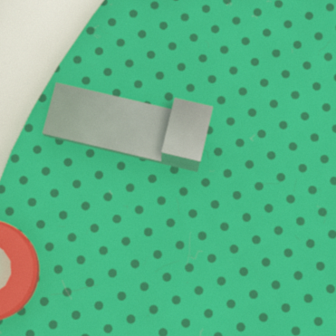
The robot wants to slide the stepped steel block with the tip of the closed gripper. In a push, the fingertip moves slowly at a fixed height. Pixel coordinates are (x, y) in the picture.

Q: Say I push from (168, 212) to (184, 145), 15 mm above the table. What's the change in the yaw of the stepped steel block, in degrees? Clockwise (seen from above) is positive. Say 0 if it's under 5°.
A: -26
